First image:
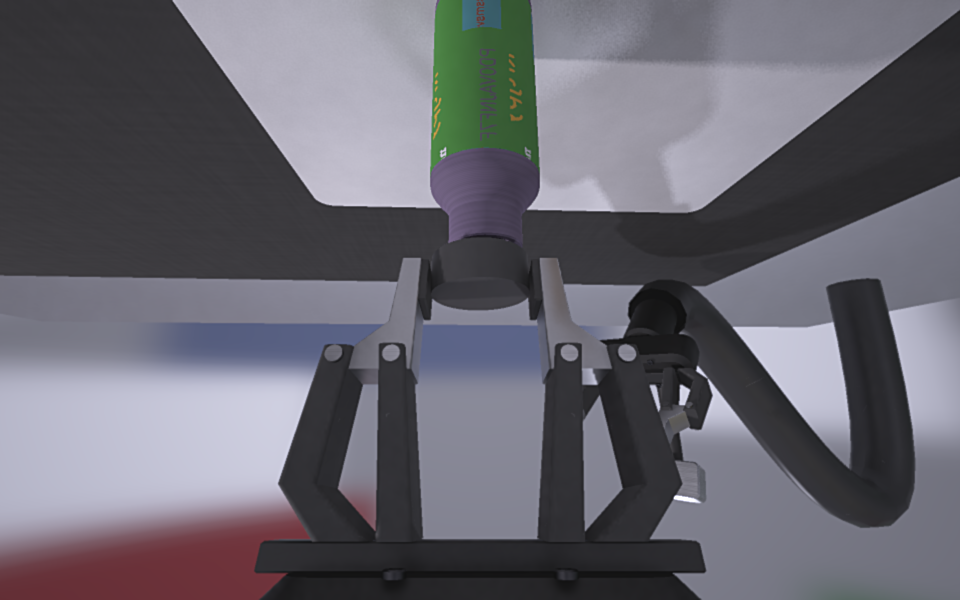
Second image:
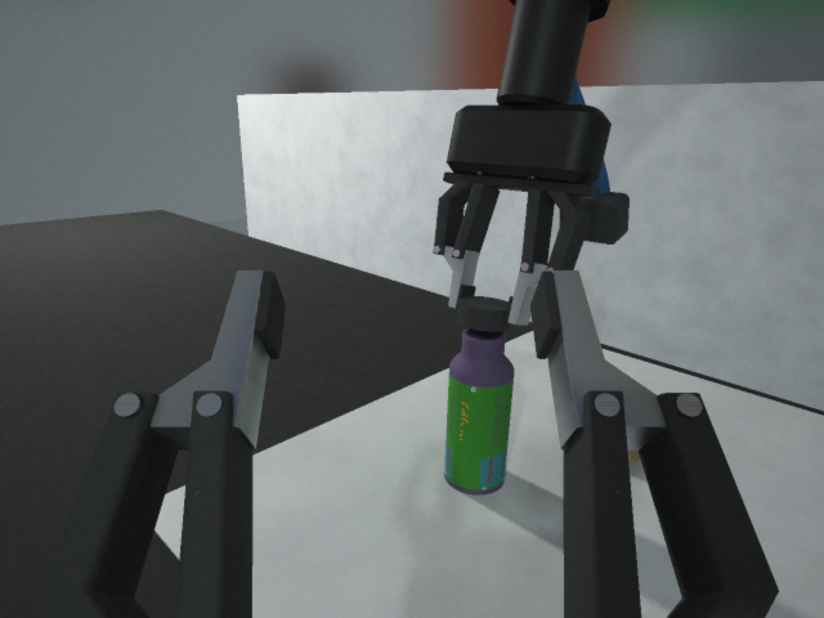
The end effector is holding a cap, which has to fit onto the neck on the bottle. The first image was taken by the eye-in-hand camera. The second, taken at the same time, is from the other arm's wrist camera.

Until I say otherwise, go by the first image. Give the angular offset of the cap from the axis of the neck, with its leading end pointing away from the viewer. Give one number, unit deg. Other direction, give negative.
5
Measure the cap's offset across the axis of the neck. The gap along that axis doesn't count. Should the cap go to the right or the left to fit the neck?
It should go to the right.
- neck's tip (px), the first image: (485, 248)
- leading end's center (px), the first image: (479, 259)
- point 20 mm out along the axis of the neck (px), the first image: (486, 305)
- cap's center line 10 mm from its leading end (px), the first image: (480, 287)
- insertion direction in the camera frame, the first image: [-0.01, -0.97, 0.25]
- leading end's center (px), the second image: (484, 323)
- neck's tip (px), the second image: (484, 333)
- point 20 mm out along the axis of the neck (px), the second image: (486, 300)
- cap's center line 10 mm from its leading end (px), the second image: (486, 307)
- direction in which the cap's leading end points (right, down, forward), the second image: [-0.09, 0.96, 0.28]
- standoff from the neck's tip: 0.48 cm
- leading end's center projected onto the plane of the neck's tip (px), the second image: (483, 331)
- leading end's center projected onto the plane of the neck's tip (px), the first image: (479, 246)
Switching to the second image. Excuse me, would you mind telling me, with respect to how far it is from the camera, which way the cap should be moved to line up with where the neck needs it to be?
Nearer the camera
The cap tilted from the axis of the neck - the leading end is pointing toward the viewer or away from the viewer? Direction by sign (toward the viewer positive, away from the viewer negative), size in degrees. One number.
4
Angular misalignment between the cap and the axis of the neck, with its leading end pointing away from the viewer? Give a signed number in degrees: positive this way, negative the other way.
-4
